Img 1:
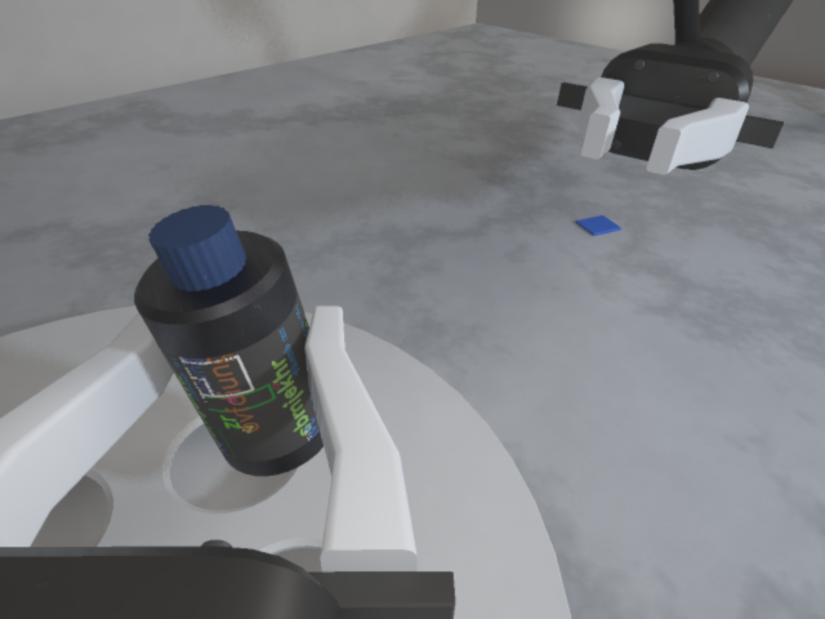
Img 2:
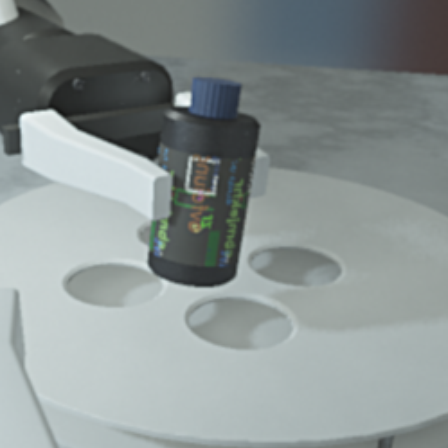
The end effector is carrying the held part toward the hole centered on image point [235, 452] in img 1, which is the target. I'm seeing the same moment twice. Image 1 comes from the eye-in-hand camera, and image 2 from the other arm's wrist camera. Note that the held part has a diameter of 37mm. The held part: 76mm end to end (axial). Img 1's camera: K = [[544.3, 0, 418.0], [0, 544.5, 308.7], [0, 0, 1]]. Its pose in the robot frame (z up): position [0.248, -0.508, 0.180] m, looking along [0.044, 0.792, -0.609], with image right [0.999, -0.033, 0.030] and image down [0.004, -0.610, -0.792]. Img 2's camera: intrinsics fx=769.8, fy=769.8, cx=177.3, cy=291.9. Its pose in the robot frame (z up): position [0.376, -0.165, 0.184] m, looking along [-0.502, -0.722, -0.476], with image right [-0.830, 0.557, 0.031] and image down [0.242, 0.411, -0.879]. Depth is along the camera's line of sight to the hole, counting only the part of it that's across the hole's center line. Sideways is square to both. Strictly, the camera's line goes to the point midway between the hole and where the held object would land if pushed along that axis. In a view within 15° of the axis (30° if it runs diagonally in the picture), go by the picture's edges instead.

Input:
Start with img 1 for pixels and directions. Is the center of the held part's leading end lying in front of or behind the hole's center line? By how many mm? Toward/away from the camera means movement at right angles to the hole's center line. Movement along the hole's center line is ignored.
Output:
16.1 mm in front

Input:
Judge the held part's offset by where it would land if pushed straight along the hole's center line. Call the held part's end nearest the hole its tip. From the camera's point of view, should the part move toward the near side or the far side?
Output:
Toward the far side.

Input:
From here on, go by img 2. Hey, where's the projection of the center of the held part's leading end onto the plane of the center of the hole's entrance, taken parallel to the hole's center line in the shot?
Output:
[189, 322]

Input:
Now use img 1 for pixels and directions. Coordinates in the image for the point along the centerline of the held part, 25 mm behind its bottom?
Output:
[257, 376]

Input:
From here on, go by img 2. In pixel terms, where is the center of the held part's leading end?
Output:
[191, 272]

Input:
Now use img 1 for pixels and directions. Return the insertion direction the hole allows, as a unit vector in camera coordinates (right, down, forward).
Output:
[-0.03, 0.79, 0.61]

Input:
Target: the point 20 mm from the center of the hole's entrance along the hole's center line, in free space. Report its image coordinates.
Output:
[224, 414]

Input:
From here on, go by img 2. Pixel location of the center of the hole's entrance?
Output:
[241, 319]

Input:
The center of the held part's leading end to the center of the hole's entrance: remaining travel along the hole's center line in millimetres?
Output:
23.6 mm

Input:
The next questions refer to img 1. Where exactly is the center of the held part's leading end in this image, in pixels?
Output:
[280, 428]

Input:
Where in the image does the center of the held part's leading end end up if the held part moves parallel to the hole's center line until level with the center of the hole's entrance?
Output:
[289, 473]

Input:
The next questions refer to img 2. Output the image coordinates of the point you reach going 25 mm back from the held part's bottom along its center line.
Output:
[199, 213]

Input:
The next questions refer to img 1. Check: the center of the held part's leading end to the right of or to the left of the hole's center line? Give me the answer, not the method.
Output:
Right

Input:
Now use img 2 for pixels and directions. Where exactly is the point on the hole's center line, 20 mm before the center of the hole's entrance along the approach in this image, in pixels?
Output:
[244, 277]

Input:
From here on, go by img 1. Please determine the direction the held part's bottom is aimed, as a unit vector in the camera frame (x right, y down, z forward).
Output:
[0.11, 0.75, 0.65]

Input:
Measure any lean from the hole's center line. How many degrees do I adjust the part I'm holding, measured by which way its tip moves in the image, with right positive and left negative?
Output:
-9°

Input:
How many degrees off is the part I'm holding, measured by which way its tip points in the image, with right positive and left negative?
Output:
9°

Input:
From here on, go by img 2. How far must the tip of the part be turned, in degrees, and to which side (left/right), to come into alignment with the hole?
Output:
5 degrees, right

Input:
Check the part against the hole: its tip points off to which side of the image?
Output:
Left
